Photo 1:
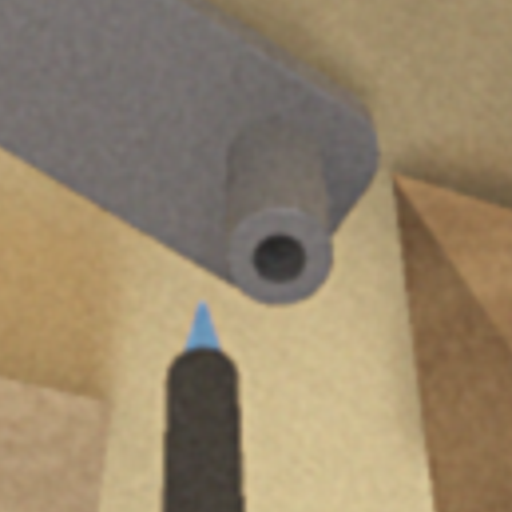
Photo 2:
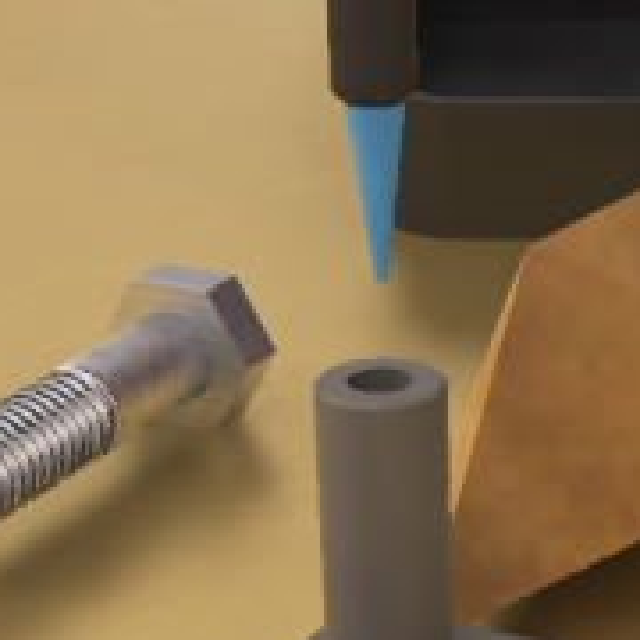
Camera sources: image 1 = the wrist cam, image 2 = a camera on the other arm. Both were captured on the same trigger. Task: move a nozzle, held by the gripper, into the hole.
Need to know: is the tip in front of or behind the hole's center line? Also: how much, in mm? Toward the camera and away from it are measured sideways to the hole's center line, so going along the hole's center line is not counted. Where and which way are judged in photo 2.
In front, 8.5 mm
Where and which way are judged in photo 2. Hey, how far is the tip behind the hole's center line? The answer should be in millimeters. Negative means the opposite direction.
-8.5
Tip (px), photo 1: [202, 306]
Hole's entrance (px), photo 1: [279, 258]
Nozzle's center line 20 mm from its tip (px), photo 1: [202, 394]
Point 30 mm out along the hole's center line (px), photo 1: [286, 382]
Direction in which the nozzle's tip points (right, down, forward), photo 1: [0.02, -0.45, 0.89]
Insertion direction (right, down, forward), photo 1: [0.04, -0.45, 0.89]
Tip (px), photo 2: [380, 280]
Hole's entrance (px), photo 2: [380, 380]
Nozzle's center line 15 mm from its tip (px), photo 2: [374, 110]
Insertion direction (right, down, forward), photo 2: [-0.02, 0.91, 0.42]
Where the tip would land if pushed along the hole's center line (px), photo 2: [385, 415]
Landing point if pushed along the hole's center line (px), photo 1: [204, 257]
